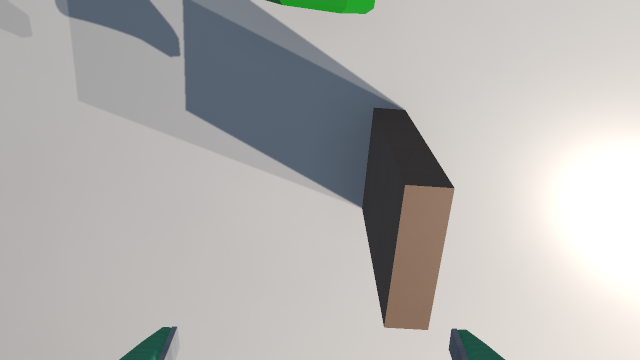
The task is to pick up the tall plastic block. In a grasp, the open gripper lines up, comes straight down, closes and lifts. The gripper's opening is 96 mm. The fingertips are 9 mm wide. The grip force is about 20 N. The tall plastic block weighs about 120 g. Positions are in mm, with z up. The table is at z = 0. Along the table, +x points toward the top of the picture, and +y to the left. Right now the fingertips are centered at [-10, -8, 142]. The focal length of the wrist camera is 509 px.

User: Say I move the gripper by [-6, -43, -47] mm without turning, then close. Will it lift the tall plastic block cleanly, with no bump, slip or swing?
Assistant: Yes

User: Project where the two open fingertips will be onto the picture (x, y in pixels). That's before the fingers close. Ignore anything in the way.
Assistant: [303, 276] and [519, 278]

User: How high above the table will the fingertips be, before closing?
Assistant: 95 mm
